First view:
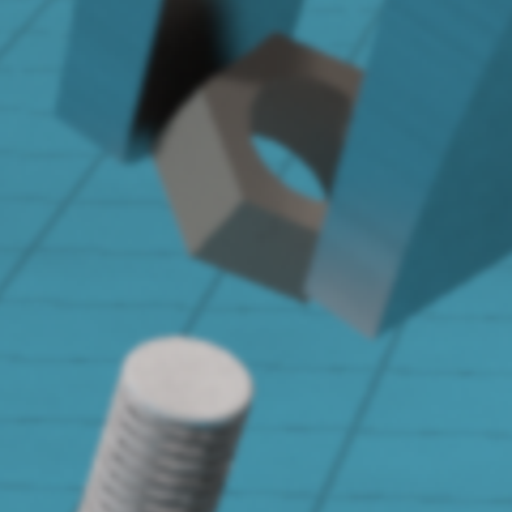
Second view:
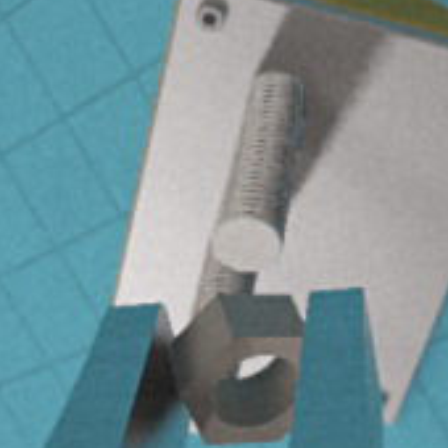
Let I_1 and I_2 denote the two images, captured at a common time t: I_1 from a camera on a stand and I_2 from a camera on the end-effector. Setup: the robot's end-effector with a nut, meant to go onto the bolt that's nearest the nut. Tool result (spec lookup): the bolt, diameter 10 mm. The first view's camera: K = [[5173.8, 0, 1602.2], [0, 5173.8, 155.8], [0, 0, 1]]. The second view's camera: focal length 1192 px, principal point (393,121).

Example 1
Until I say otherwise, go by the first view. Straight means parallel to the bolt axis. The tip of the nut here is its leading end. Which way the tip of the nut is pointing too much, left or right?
It points too much to the left.

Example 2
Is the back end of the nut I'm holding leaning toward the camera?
Yes.

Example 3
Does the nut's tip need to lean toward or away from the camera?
It needs to lean toward the camera.

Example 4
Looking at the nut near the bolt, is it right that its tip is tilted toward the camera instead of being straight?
No

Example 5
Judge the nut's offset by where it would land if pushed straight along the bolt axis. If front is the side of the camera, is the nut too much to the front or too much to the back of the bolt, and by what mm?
Too much to the front, 1.1 mm.

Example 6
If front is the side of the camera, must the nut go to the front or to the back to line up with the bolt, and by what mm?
To the back, 1.1 mm.

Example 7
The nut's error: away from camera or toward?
Toward the camera.

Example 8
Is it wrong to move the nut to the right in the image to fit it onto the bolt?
Yes

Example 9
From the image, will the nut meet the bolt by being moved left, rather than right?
Yes

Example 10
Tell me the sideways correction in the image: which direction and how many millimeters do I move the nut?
Left, 1.0 mm
